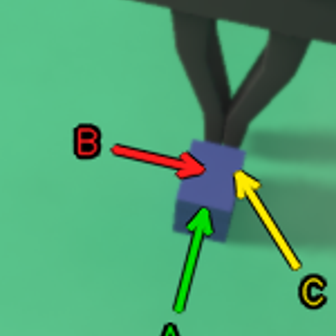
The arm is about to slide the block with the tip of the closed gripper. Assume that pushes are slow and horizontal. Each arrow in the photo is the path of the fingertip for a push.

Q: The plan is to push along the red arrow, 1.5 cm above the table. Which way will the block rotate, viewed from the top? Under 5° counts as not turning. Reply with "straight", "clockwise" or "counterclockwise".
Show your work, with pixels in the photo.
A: The push goes from (115, 149) to (199, 169).
In the photo, it goes mostly right.
The center of mass is at (208, 191).
The push's line passes above the center of mass.
Pushing right, above the center of mass, turns it clockwise.
Answer: clockwise
